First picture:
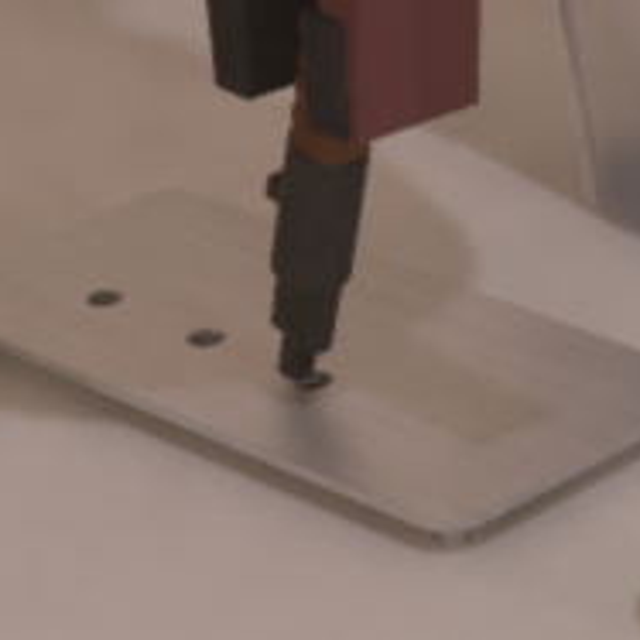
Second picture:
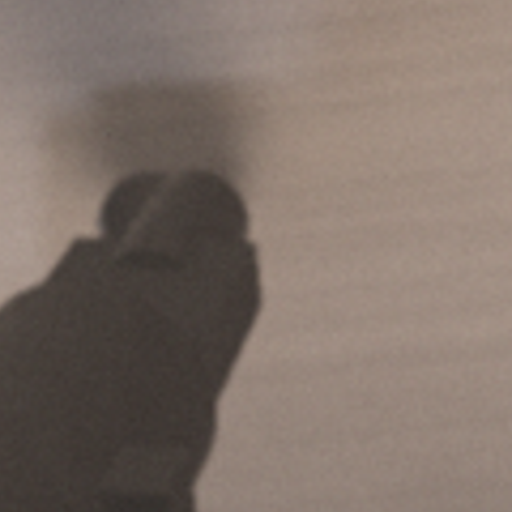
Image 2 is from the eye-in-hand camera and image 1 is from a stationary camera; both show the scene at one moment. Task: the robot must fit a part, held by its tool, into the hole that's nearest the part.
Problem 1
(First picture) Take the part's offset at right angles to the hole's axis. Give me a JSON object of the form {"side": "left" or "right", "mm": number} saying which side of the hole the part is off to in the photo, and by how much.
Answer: {"side": "left", "mm": 2.2}
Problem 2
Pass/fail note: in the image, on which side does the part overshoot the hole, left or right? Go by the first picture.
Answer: Left
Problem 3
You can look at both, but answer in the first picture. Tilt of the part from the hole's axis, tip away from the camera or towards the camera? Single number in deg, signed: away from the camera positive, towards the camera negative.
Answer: 12
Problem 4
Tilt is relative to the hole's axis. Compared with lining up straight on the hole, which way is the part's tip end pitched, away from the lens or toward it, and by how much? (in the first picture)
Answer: Away from the lens, 12°
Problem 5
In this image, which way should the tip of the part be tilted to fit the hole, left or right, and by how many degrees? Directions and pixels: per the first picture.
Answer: Right, 10 degrees
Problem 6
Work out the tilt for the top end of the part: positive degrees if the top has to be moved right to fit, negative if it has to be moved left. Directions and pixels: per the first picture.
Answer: -10°
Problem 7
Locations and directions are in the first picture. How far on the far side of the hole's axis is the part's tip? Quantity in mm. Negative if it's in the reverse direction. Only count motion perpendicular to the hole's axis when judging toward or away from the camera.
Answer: 1.3
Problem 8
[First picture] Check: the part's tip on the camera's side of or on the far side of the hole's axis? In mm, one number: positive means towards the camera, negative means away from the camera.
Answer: -1.3
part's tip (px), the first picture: (295, 369)
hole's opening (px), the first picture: (312, 380)
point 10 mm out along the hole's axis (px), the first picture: (308, 313)
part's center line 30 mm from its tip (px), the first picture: (322, 187)
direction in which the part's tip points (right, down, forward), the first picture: [-0.10, 0.70, 0.71]
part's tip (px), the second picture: (201, 216)
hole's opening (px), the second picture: (154, 223)
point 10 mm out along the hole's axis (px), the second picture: (149, 322)
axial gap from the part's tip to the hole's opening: 1.2 mm
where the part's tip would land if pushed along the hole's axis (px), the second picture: (201, 205)
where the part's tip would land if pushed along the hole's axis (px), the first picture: (296, 377)
